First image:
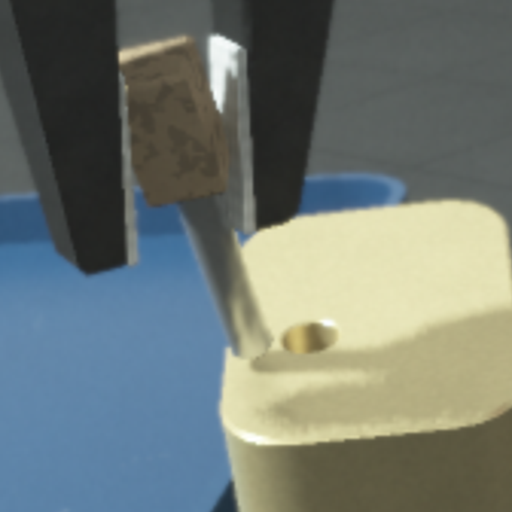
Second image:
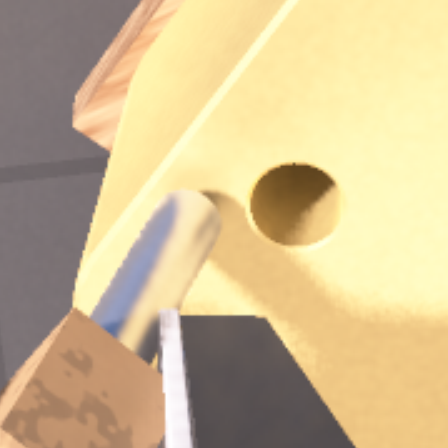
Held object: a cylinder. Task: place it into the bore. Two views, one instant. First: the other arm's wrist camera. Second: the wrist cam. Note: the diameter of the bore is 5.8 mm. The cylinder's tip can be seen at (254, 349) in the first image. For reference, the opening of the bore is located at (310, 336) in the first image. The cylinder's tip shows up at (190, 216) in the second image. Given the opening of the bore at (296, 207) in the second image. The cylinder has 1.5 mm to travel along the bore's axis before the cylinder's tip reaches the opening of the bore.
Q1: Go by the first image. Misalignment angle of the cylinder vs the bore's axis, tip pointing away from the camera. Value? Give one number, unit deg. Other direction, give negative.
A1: +6
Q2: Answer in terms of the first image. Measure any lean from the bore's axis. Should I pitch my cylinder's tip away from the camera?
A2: No.
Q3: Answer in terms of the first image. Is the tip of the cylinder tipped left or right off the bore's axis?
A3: Right
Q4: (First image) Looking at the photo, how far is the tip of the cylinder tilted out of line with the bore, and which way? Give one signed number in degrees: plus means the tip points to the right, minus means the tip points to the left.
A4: 8°
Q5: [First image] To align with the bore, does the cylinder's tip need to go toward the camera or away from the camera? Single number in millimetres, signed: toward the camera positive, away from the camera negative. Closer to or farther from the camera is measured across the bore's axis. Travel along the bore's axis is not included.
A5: -3.2
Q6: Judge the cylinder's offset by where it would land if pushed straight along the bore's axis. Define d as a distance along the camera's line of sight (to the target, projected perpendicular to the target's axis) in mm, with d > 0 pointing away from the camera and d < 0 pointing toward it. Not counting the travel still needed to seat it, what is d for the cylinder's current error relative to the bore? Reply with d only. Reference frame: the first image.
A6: -3.2
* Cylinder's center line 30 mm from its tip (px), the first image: (160, 94)
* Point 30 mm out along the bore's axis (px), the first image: (266, 59)
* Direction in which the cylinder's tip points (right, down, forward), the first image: [0.27, 0.81, 0.52]
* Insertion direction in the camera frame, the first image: [0.14, 0.89, 0.43]
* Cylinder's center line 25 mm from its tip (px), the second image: (68, 432)
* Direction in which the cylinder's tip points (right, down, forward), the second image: [0.30, -0.49, 0.82]
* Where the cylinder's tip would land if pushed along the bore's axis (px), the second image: (192, 206)
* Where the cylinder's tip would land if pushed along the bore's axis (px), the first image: (256, 362)
